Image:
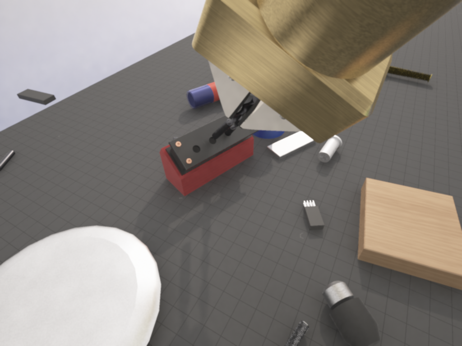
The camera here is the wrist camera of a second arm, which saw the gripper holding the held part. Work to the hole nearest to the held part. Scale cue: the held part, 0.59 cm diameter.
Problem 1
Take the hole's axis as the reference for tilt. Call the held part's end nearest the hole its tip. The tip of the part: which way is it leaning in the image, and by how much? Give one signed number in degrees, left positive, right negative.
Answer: 5°

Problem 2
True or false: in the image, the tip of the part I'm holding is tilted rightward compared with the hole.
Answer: False
